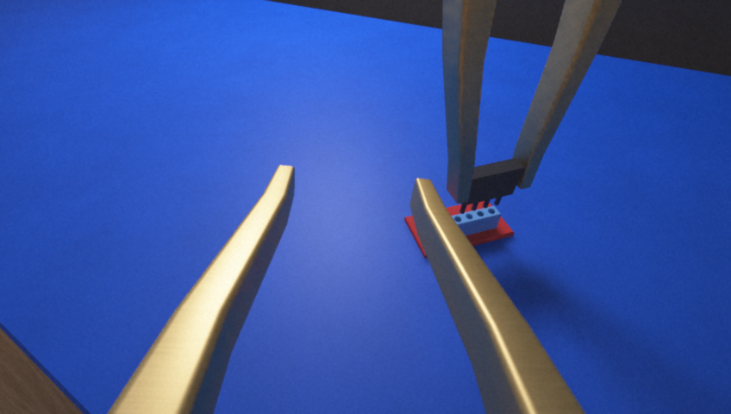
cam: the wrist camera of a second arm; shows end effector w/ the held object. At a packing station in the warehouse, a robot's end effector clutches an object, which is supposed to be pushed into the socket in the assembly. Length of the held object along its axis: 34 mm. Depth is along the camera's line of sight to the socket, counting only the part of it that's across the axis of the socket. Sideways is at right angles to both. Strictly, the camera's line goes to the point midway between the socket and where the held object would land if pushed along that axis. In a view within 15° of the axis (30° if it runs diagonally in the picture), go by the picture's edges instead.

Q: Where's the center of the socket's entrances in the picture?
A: [475, 215]
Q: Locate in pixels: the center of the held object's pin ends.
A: [479, 207]
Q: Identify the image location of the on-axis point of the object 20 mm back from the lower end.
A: [487, 185]
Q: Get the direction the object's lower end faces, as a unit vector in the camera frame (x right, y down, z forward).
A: [0.00, 0.64, 0.76]
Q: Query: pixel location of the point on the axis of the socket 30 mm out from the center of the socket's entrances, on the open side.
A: [484, 178]
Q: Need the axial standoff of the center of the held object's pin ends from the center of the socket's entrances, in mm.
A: 6.7
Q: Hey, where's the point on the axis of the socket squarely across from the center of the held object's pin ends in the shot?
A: [477, 207]
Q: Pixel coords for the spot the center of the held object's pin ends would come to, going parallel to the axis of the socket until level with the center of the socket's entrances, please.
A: [477, 215]
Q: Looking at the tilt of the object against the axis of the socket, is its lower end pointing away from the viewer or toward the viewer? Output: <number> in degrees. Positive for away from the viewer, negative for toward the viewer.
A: 5
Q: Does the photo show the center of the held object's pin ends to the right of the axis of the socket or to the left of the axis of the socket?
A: Right
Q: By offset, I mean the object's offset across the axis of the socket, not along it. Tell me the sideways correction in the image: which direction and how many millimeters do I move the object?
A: Left, 1.3 mm
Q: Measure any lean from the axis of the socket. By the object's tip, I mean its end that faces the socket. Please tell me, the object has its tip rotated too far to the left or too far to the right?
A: Too far to the left.
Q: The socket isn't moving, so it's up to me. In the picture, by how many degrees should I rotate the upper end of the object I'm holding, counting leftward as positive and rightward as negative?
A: 4°
